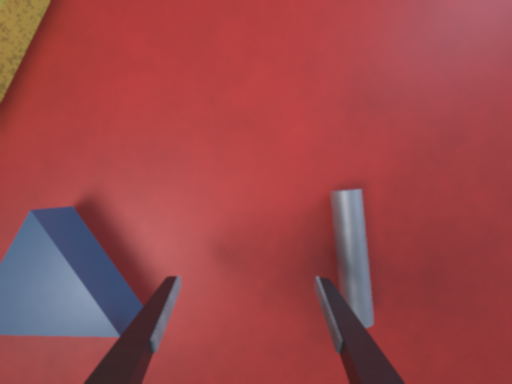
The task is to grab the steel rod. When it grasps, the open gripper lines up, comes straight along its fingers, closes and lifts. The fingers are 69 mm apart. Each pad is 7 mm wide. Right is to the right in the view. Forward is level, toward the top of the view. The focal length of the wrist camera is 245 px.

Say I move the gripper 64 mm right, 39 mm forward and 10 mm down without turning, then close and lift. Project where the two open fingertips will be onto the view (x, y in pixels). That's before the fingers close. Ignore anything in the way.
[301, 202] and [422, 204]

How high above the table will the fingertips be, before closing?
24 mm

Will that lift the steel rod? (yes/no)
no

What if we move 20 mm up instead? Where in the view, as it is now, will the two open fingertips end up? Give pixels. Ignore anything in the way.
[168, 297] and [326, 298]

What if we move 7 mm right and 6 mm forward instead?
[195, 268] and [328, 269]

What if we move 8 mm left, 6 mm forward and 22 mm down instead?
[177, 256] and [292, 258]

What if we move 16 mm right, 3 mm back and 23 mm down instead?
[218, 271] and [331, 272]
